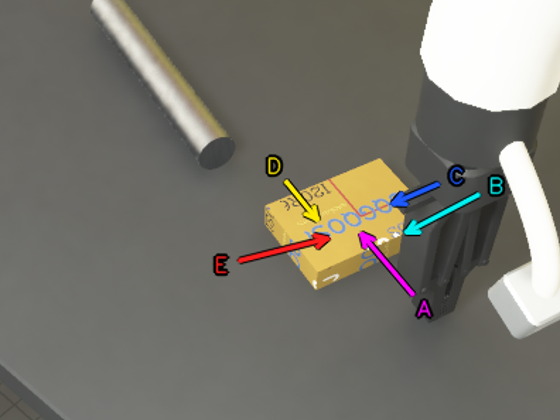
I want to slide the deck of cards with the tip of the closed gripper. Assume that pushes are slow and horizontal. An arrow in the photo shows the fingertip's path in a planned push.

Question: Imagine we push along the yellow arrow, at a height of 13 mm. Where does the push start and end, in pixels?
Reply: From (286, 181) to (316, 219)

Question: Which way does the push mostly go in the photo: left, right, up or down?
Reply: down

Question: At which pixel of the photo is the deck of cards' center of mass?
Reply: (349, 221)

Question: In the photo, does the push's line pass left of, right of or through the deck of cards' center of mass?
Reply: Left of it

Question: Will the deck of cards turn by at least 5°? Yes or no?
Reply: Yes
